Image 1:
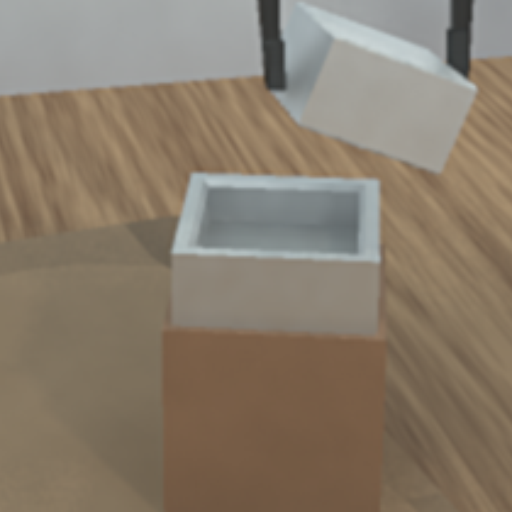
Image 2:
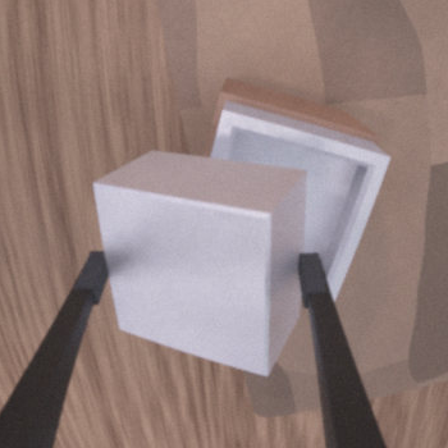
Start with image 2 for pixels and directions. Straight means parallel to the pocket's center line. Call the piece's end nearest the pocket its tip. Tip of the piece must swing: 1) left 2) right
1
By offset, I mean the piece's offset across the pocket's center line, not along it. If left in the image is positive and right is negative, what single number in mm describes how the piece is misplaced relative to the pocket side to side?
+20.5 mm
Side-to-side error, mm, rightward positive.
-20.5 mm
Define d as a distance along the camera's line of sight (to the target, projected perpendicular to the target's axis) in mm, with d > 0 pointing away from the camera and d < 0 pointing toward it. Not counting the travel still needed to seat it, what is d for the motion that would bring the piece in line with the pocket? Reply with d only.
8.3
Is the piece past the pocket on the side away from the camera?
No
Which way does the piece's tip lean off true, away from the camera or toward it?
Toward
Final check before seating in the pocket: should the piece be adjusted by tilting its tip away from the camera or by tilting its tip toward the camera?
It should be adjusted by tilting its tip 2.4° away from the camera.
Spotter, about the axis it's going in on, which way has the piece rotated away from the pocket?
Counterclockwise
